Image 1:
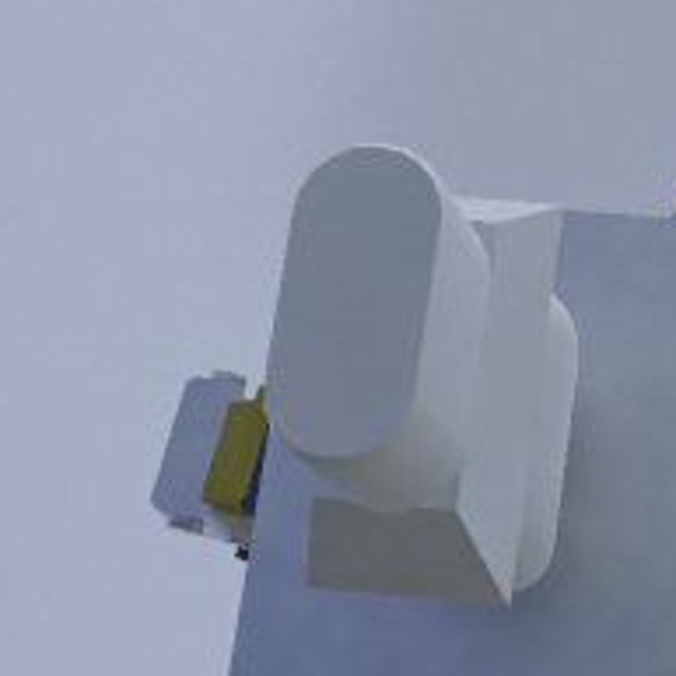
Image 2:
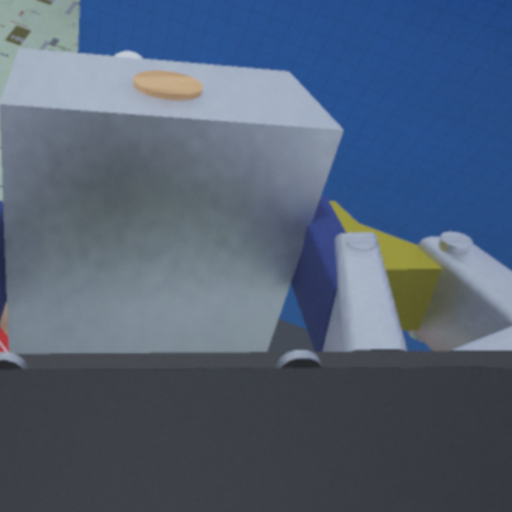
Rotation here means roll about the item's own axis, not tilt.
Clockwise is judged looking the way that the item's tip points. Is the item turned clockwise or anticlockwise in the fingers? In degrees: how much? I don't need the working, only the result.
clockwise, 8°
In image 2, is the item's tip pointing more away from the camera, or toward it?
away
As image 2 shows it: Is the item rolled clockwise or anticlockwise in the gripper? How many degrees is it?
clockwise, 8°
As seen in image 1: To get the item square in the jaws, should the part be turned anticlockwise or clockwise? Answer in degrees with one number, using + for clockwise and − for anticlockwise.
8
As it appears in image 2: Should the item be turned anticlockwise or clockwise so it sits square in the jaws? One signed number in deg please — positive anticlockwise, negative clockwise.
8
